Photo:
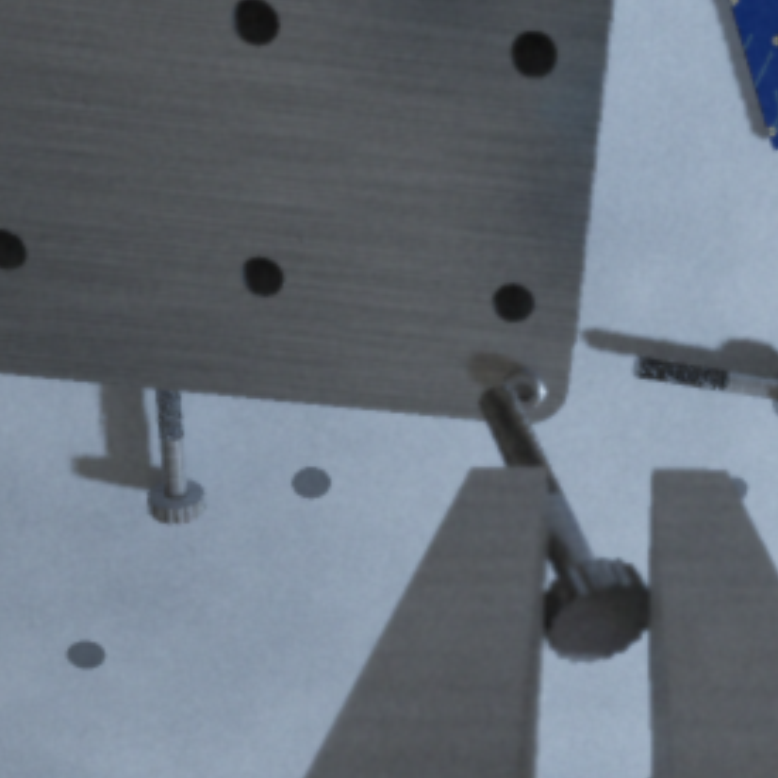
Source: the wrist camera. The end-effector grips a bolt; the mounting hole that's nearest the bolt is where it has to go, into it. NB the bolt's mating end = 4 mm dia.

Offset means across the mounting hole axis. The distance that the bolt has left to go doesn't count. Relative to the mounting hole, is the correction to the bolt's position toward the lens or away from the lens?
Away from the lens
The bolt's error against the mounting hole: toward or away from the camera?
Toward
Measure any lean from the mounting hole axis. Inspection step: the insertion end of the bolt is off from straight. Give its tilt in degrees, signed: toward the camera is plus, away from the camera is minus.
6°
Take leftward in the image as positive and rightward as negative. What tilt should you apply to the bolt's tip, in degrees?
-21°
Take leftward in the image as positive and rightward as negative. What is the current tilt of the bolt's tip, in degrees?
21°
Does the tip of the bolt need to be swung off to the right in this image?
Yes.
